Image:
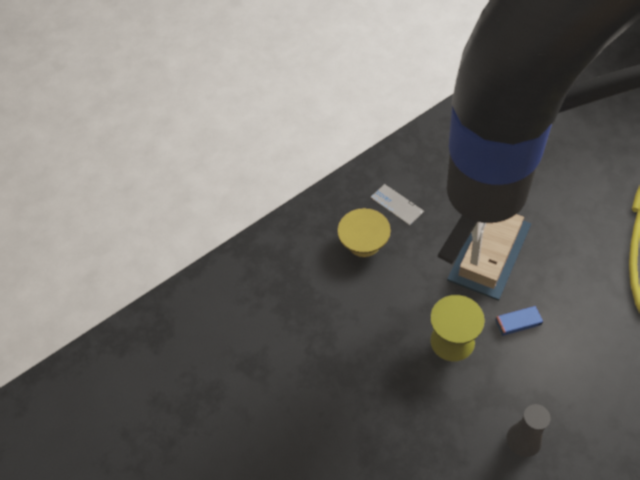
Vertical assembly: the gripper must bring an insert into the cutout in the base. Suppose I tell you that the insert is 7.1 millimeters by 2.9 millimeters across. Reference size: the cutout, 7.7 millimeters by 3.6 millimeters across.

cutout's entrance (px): (492, 261)
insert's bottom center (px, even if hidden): (474, 264)
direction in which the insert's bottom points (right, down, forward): [0.07, 0.69, 0.72]
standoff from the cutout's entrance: 5 mm
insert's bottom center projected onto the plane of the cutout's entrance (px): (473, 267)

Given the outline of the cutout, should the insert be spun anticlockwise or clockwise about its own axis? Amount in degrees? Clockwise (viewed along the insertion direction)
Can't tell exactly from this view: probably between 10 deg clockwise and 24 deg anticlockwise. A closer look or another angle would help.

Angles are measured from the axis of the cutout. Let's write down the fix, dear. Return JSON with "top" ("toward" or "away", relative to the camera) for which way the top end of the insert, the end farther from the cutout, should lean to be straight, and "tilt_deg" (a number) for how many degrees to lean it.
{"top": "toward", "tilt_deg": 10}

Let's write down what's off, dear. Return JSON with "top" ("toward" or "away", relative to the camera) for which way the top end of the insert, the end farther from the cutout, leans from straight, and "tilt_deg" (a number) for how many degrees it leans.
{"top": "away", "tilt_deg": 10}

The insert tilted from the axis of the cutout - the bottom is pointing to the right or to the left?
right

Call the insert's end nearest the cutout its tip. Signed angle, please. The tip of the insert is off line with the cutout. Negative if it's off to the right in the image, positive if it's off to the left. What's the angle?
-4°

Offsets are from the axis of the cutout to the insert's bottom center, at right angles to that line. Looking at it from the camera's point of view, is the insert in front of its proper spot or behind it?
front

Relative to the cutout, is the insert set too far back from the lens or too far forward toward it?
Too far forward toward the lens, 10 mm.
